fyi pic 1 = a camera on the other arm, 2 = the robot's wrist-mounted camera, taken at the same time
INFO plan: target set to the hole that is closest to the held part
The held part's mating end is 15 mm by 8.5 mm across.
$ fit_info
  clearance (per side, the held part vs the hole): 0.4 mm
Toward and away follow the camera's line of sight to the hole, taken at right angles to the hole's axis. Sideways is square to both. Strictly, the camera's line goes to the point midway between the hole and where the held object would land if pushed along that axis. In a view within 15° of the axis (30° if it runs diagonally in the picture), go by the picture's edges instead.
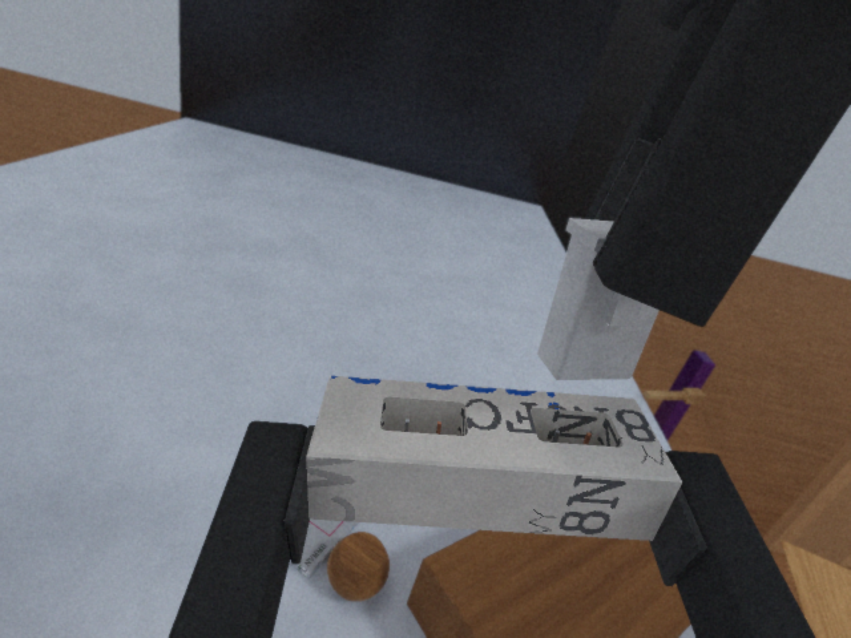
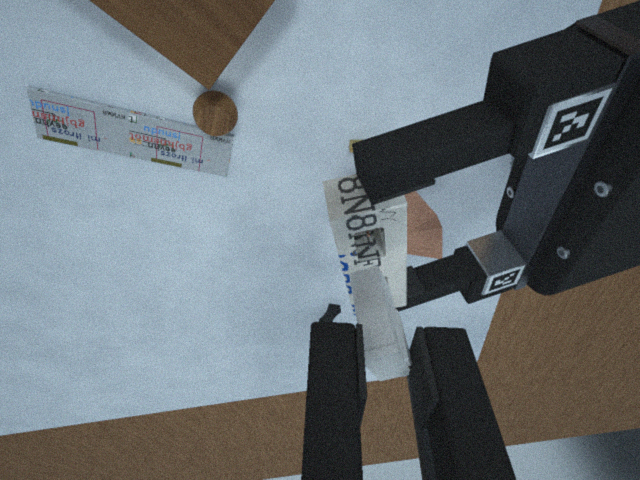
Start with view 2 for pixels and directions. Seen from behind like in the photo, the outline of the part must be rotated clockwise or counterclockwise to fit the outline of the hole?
clockwise
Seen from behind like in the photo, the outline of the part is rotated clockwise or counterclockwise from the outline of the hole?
counterclockwise
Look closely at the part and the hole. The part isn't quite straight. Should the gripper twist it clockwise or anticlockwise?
clockwise
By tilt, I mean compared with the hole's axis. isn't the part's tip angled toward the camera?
no
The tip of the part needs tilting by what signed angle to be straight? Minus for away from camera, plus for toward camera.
+3°
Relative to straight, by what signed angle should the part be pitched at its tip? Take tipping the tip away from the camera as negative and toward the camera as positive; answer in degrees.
+3°
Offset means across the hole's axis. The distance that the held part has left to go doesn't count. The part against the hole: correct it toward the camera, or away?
toward the camera
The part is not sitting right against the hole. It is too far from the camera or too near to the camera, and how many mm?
Too far from the camera, by 0.8 mm.
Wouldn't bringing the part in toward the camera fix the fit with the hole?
Yes
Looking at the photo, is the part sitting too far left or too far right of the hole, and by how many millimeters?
Too far left, 2.5 mm
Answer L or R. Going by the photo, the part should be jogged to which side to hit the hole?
R
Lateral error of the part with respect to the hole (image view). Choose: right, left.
Left
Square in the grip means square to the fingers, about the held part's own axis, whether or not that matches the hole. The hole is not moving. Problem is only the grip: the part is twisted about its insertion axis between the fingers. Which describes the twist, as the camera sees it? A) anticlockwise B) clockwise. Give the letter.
A
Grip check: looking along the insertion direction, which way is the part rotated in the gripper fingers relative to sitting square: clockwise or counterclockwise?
Counterclockwise
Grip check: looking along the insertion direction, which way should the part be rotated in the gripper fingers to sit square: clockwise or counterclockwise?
Clockwise
